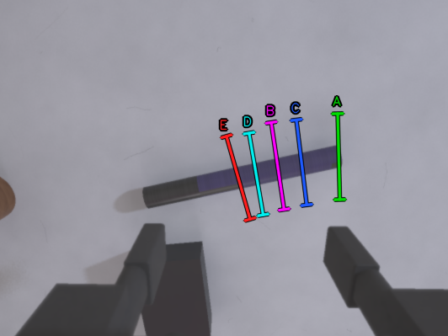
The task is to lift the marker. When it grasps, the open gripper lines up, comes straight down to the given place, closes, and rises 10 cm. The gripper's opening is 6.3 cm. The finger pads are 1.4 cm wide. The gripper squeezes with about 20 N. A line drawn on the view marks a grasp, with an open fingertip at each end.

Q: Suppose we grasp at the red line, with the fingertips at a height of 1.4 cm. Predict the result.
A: It slips out of the fingers as they lift.
